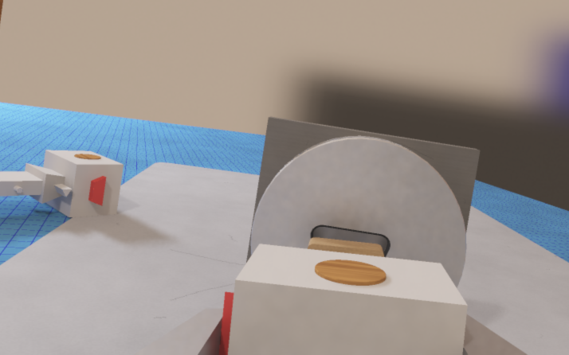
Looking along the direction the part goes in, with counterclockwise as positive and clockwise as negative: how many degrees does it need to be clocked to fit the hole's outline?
-3°

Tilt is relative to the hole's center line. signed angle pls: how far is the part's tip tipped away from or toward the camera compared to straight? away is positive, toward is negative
+2°

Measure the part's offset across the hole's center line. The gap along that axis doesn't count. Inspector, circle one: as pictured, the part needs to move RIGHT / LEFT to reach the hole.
Right

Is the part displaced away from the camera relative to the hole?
No

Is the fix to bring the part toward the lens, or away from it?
Away from the lens, 1.6 mm.
